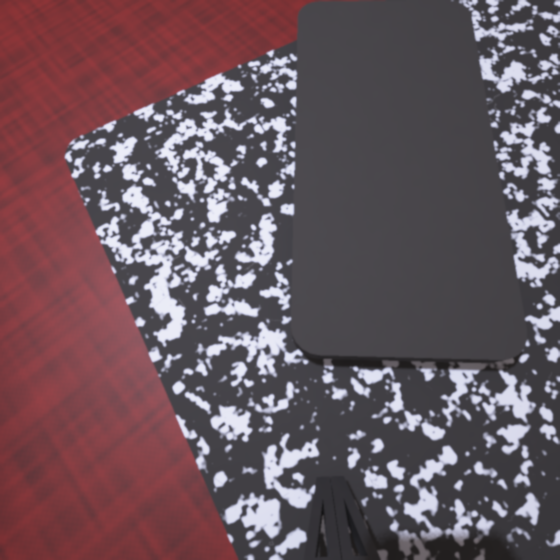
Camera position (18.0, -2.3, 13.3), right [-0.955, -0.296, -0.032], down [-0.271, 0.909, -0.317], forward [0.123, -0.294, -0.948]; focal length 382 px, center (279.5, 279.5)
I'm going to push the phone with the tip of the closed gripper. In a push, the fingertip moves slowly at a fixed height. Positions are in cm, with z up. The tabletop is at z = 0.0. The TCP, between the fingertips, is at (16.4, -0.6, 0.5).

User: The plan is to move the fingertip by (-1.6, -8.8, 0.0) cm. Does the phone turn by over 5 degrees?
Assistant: Yes

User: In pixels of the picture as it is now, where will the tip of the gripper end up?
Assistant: (435, 237)

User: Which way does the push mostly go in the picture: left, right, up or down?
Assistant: up
